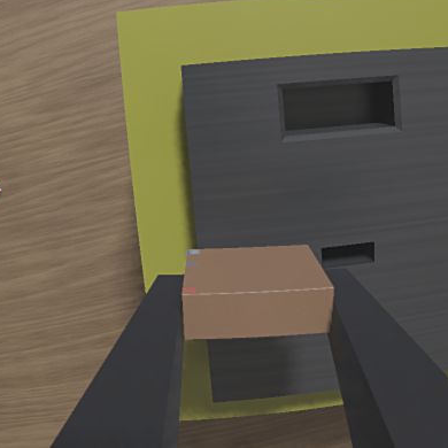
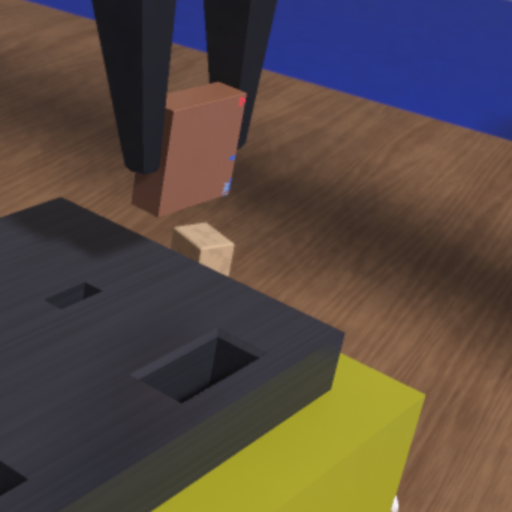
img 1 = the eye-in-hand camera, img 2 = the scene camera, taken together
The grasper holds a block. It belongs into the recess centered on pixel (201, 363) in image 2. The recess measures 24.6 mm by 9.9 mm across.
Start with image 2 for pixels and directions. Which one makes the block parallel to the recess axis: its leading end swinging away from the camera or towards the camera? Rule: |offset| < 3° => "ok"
ok
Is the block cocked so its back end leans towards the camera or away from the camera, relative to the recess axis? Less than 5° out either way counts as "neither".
neither
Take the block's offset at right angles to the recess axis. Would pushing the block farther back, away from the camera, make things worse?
Yes
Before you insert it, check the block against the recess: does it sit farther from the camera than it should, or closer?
Farther
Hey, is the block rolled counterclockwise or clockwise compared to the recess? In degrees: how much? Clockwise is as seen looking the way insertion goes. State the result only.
3° clockwise
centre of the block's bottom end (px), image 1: [248, 266]
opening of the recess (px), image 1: [341, 108]
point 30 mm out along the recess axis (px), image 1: [387, 117]
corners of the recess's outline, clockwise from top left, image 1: [282, 89], [394, 81], [396, 126], [286, 136]
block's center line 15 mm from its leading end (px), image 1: [254, 297]
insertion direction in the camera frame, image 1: [0.01, -0.11, 0.99]
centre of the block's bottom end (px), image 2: [180, 199]
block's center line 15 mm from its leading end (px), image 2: [191, 129]
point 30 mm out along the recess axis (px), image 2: [227, 217]
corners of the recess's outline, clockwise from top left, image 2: [138, 374], [218, 331], [259, 352], [181, 398]
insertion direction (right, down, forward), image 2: [-0.13, 0.86, 0.50]
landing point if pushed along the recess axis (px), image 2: [169, 274]
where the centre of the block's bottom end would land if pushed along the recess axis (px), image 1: [242, 239]
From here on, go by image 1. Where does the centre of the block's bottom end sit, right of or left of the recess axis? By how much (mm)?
20.8 mm left
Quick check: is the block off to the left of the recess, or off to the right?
It's off to the left.
